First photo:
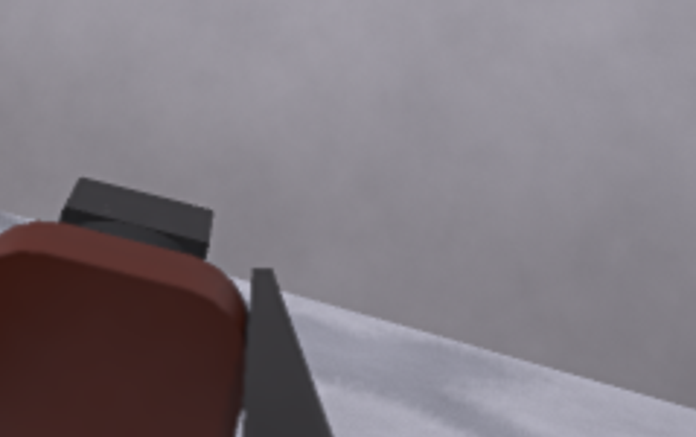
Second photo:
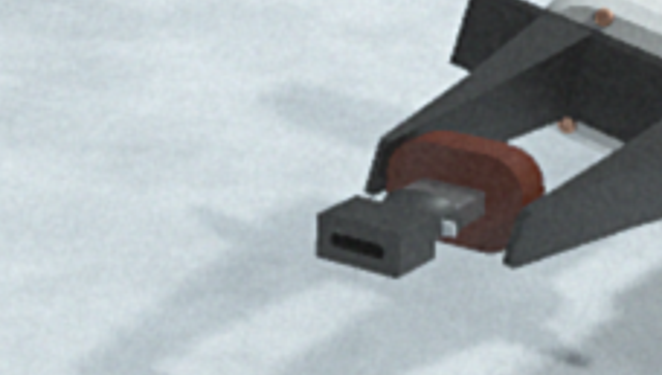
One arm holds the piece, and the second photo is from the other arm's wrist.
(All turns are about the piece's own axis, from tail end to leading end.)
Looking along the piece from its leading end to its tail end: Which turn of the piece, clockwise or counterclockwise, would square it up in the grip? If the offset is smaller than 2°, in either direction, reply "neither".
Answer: clockwise
